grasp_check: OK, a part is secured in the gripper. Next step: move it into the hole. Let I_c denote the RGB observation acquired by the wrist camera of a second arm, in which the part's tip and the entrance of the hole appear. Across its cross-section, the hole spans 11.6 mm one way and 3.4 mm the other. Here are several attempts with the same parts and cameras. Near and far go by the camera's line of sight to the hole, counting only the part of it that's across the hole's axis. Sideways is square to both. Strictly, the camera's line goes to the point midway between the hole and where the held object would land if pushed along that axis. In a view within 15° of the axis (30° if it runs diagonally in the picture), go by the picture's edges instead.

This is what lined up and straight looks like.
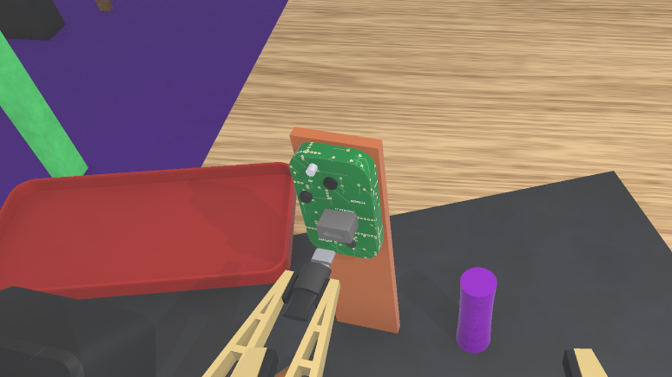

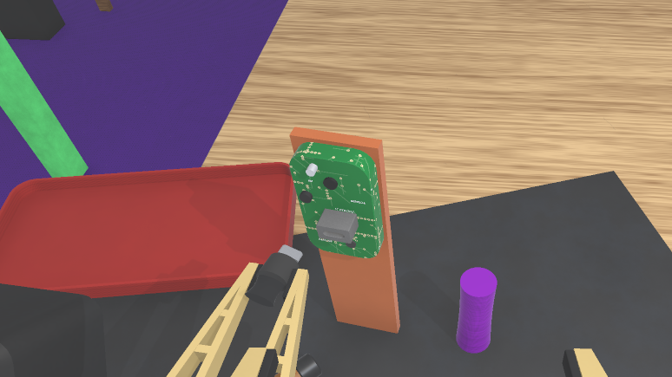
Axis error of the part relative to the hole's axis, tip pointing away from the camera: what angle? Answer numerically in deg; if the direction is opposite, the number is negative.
20.4
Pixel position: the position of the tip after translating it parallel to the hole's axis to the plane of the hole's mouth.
[310, 216]

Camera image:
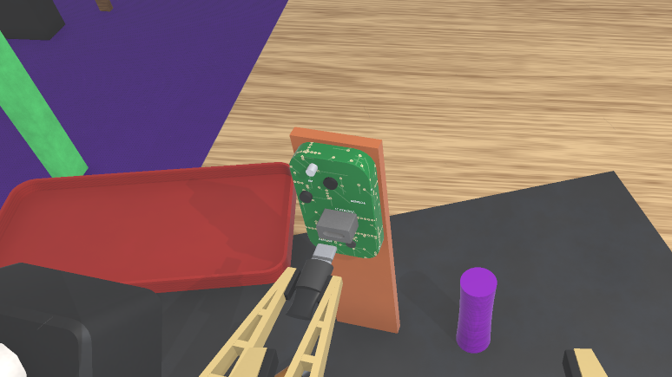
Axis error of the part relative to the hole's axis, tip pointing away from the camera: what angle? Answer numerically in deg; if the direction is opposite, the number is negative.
-4.1
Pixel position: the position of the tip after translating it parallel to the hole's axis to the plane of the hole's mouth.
[334, 231]
